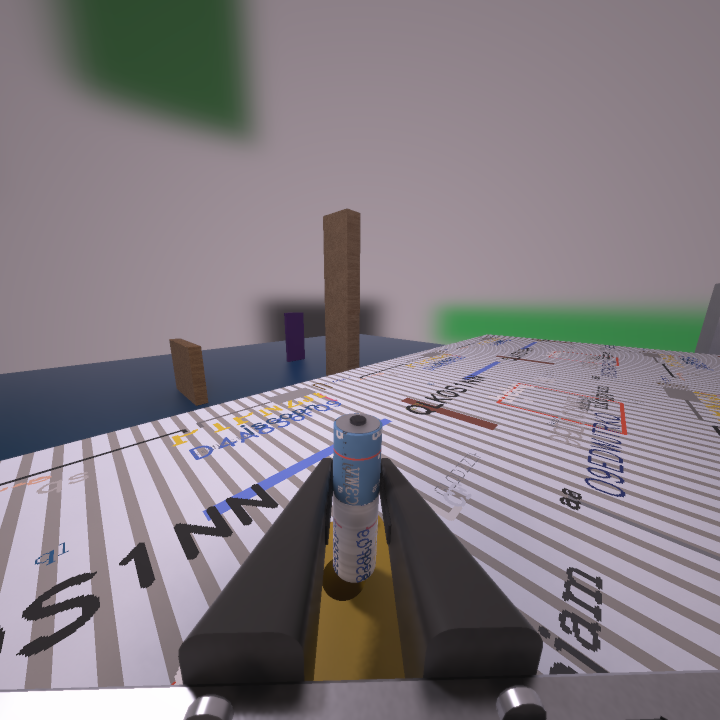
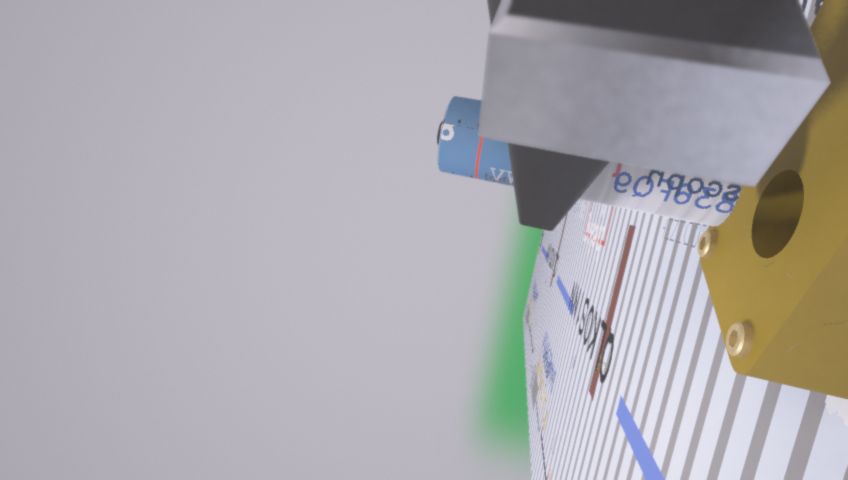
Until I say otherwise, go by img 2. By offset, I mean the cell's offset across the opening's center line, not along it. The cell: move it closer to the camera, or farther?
Closer
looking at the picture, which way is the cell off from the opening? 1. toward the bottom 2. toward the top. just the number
2
